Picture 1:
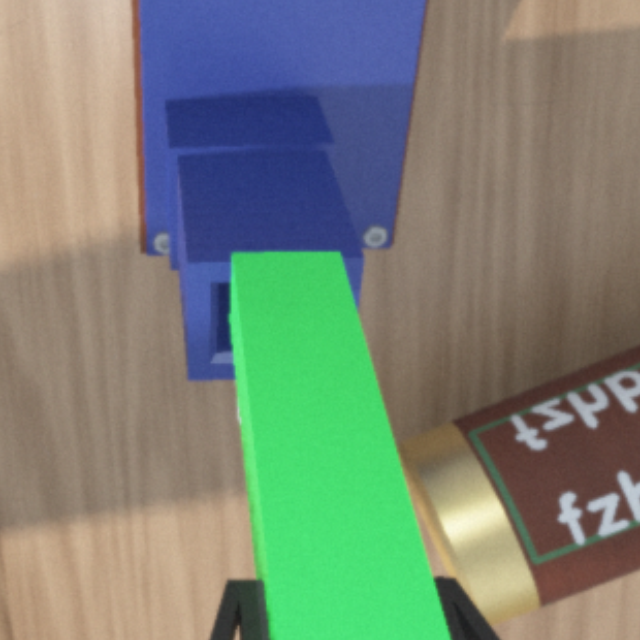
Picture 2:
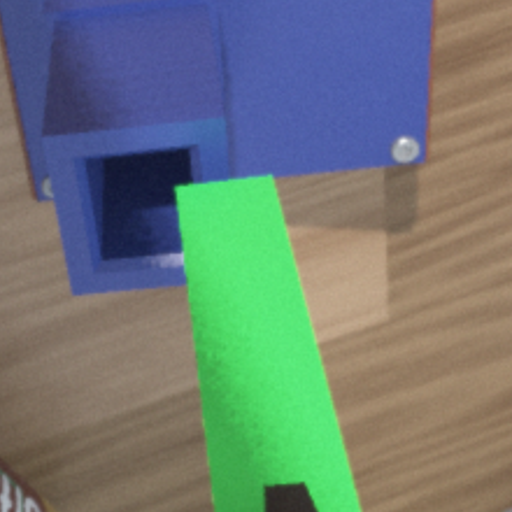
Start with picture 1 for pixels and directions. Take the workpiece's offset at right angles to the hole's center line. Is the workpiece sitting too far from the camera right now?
No
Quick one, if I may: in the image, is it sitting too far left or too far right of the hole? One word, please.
right
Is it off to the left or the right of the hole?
right
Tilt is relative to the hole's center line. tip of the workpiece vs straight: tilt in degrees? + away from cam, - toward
+2°
